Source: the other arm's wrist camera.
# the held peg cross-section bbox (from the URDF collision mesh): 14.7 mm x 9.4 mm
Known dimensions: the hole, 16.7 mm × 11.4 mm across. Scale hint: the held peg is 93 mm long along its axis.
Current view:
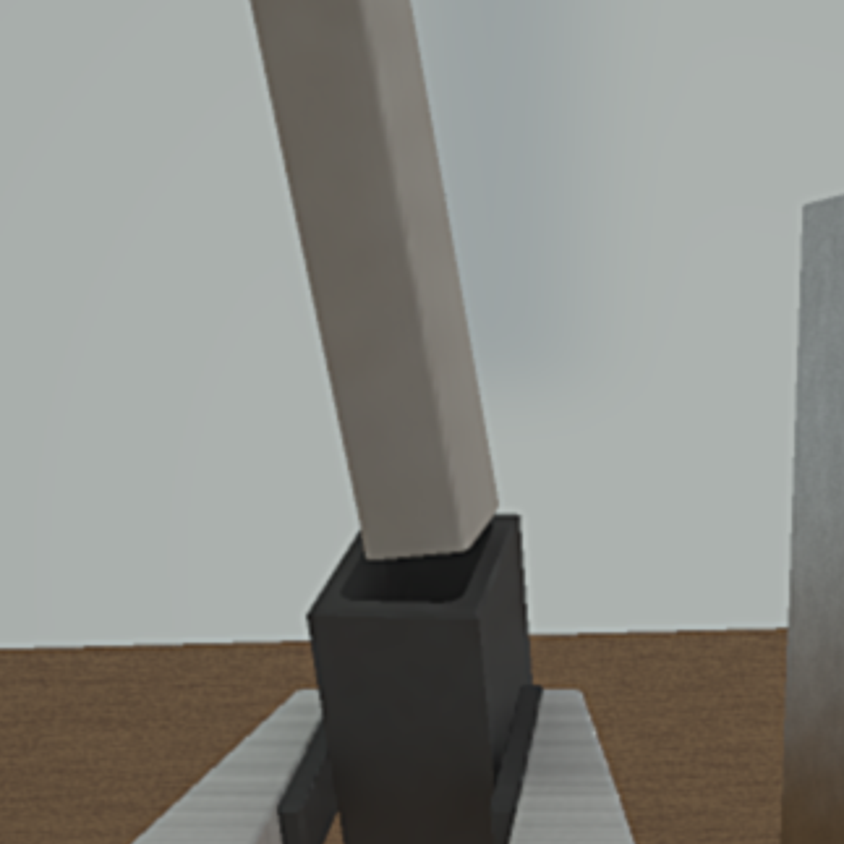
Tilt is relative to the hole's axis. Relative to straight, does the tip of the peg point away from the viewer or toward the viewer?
toward
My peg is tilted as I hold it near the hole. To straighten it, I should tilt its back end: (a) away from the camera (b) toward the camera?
b
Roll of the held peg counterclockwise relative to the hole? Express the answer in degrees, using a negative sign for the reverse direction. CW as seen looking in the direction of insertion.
0
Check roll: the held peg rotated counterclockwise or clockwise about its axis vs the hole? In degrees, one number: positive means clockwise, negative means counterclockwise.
0
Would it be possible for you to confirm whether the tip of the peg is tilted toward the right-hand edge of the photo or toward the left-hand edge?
It is tilted toward the right-hand edge.
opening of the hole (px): (420, 558)
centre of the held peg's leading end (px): (436, 530)
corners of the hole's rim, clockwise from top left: (384, 517), (496, 520), (460, 603), (334, 600)
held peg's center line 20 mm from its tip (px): (395, 316)
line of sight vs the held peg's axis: 75 degrees
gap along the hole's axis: 3.0 mm
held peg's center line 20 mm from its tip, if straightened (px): (414, 323)
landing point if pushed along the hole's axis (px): (439, 558)
